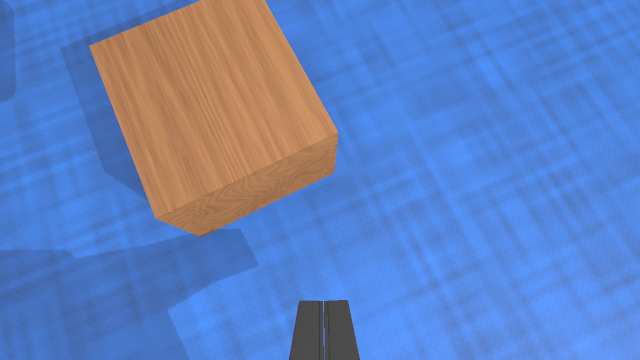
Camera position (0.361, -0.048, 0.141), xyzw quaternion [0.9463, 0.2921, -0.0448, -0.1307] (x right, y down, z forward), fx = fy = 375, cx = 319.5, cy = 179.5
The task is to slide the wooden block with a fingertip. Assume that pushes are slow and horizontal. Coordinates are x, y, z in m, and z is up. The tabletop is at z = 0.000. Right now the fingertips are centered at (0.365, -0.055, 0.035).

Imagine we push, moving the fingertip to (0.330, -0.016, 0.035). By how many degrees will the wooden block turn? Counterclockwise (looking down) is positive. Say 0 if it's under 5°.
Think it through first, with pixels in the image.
The push goes from (323, 316) to (299, 134).
In the image, it goes mostly up.
The center of mass is at (225, 116). Projected to the push's height, it's at (213, 95).
The push's line passes right of the center of mass.
Pushing up, right of the center of mass, turns it counterclockwise.
Answer: 13

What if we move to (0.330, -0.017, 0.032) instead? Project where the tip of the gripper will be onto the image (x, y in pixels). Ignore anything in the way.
(298, 142)

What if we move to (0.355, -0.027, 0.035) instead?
(347, 211)

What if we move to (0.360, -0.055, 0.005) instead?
(309, 300)
